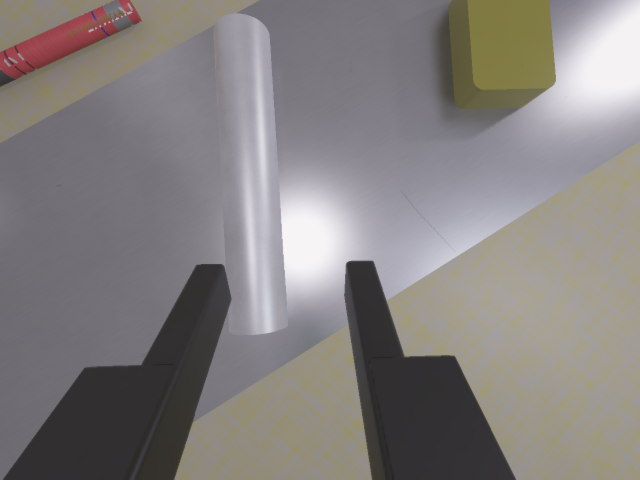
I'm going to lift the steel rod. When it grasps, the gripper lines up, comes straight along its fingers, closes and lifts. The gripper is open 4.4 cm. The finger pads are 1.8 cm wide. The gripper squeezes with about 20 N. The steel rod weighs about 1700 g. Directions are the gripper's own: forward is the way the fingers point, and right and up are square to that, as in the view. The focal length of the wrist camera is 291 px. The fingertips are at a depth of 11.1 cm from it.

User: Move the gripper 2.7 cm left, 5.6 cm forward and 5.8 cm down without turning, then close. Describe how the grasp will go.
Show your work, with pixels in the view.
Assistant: Open fingertips: [222, 296] and [291, 294]
Their height above the table: 2.3 cm
Way in: clear.
The fingers overlap it by 2.4 cm from their tips.
Width at the pads: 3.7 cm
Once gripped, the pads press on it about 5° from head-on.
Weight: about 1700 g
Center of mass: [250, 177]
That's more twist than the pads can resist.
Answer: It swings in the fingers, since they grip too far from its center of mass.

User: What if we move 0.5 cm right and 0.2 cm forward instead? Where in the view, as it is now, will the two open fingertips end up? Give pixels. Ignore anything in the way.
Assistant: [243, 277] and [357, 275]

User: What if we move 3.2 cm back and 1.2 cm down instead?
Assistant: [211, 378] and [353, 374]

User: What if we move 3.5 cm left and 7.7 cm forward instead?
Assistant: [199, 200] and [272, 199]

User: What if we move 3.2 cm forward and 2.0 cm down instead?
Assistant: [250, 272] and [336, 270]
